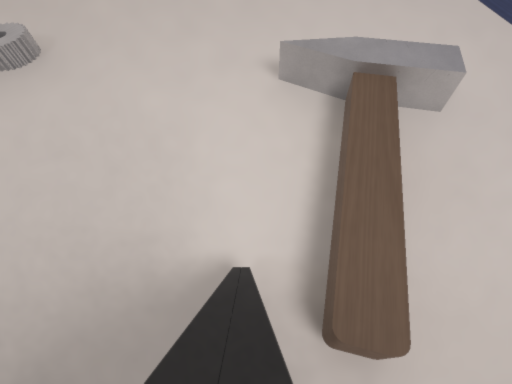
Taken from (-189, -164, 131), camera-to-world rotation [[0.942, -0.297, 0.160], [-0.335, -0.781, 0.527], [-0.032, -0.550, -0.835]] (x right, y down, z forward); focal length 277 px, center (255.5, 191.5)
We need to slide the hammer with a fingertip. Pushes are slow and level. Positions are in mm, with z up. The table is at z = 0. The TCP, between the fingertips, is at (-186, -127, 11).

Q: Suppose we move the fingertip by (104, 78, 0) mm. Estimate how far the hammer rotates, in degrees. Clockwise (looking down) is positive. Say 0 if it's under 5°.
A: -19

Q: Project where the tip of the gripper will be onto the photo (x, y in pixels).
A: (358, 106)

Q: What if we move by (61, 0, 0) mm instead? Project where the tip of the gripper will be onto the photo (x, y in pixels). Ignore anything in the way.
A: (366, 232)

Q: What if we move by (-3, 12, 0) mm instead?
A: (227, 256)
